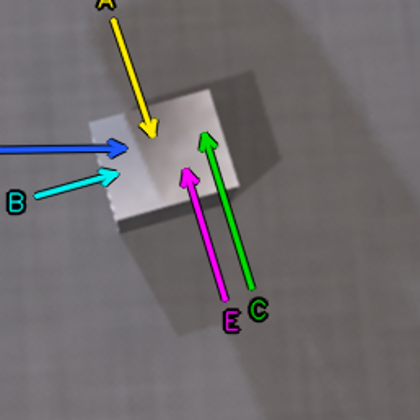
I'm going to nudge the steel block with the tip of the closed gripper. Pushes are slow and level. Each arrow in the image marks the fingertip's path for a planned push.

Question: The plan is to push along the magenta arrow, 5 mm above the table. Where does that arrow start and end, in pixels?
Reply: From [225, 299] to [186, 171]

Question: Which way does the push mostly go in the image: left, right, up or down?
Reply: up

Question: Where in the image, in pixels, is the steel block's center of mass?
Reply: [162, 164]

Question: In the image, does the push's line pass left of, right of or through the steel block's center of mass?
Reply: Right of it

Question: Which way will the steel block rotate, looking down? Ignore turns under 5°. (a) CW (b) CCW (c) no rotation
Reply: b
